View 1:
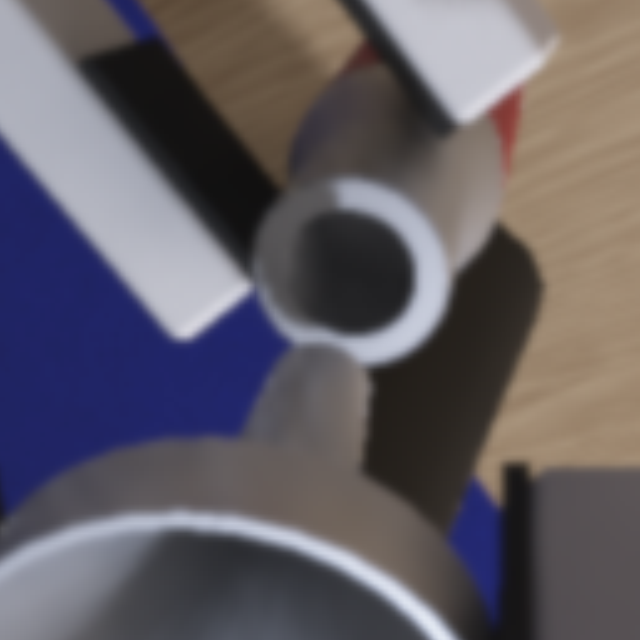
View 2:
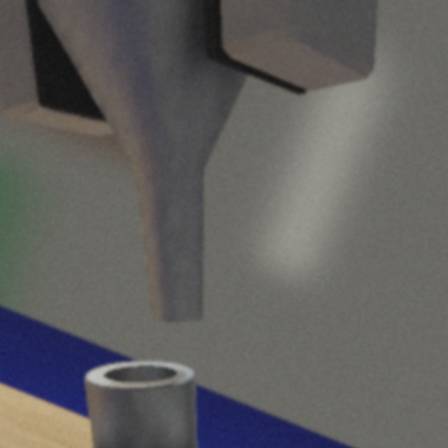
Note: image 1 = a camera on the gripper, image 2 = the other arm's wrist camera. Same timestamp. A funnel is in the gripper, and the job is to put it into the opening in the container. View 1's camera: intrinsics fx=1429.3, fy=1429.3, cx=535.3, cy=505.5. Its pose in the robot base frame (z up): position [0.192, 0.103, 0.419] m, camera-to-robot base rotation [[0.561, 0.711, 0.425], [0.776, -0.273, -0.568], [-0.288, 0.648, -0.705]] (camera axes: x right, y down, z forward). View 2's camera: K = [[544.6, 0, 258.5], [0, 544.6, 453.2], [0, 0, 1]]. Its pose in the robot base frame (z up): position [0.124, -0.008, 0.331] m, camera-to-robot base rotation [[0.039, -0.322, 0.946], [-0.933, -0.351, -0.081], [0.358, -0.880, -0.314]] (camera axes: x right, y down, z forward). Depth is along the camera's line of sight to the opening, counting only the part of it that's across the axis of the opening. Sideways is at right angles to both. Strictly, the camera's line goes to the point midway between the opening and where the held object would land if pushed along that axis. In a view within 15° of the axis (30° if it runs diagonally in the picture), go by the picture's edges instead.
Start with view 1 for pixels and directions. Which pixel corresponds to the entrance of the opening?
(350, 274)

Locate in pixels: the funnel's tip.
(320, 385)

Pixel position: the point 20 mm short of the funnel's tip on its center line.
(292, 480)

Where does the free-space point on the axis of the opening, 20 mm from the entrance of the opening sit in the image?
(317, 345)

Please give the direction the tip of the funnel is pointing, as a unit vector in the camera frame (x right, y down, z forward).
[-0.01, -0.49, 0.87]

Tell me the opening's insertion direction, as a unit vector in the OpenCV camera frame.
[0.04, -0.47, 0.88]

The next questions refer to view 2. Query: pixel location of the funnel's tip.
(178, 319)

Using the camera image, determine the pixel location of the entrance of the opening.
(140, 373)

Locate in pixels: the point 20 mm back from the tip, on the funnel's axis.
(171, 207)

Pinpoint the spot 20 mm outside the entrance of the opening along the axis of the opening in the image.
(132, 263)

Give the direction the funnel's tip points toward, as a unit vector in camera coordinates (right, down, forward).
[0.01, 0.94, 0.33]

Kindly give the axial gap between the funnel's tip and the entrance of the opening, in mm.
9.5

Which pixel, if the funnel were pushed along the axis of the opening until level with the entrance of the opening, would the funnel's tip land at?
(180, 367)

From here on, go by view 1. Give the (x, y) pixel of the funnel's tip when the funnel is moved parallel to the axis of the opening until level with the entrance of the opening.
(335, 351)

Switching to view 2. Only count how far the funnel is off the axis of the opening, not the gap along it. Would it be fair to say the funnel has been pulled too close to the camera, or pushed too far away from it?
pushed

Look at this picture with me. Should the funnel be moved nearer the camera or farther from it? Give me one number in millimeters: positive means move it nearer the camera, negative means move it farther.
+4.3 mm

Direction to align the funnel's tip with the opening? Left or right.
left

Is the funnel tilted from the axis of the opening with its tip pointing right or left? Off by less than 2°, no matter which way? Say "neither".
neither

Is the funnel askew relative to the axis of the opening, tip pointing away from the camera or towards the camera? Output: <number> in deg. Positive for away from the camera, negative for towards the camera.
-3

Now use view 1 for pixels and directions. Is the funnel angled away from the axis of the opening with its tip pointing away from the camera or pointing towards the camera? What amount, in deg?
0°
